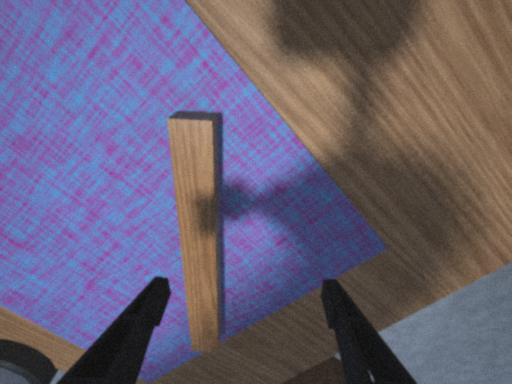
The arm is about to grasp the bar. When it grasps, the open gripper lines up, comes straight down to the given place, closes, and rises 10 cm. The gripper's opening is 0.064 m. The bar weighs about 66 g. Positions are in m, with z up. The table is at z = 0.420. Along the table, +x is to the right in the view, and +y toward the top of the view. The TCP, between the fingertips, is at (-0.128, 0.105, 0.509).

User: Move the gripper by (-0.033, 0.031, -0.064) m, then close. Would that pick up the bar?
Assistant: No

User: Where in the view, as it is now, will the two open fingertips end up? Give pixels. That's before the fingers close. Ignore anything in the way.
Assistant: (137, 159) and (247, 160)

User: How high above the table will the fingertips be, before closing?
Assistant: 0.025 m

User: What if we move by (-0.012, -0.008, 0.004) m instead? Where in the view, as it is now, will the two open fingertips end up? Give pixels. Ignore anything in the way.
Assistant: (142, 305) and (293, 307)

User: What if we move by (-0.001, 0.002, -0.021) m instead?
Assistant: (179, 248) and (310, 250)

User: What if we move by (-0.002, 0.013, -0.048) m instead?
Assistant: (187, 201) and (302, 203)

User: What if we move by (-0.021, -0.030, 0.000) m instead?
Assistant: (136, 329) and (270, 331)

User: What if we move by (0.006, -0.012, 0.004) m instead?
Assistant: (185, 312) and (334, 314)

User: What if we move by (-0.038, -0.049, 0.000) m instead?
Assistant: (109, 353) and (235, 355)
